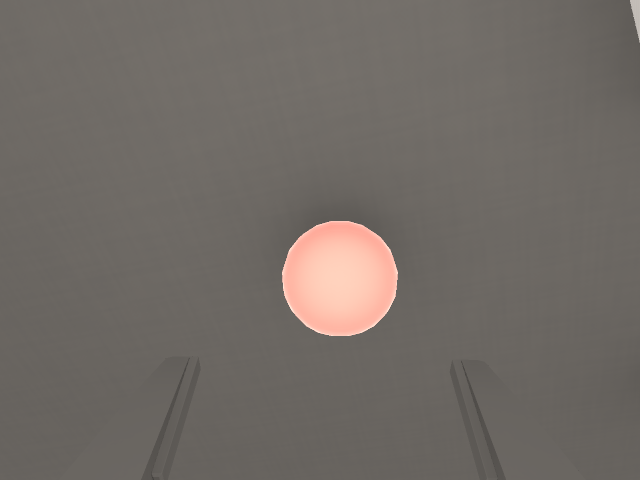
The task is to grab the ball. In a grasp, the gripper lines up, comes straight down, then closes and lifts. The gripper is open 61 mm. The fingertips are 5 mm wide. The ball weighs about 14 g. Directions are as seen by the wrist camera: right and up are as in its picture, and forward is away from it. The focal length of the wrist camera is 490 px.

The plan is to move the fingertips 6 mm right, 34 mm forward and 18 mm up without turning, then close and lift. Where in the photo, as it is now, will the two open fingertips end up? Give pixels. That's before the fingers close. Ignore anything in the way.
[245, 277] and [440, 279]

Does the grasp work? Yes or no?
Yes

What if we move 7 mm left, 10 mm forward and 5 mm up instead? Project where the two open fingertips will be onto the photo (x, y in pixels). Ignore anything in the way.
[182, 332] and [413, 334]

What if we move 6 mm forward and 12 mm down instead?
[205, 405] and [444, 408]

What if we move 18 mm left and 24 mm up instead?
[124, 265] and [374, 267]

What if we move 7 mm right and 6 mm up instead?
[230, 337] and [480, 340]

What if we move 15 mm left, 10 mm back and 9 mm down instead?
[121, 411] and [393, 415]

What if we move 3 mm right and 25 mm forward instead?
[229, 340] and [436, 343]

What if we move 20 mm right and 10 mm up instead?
[283, 319] and [533, 322]
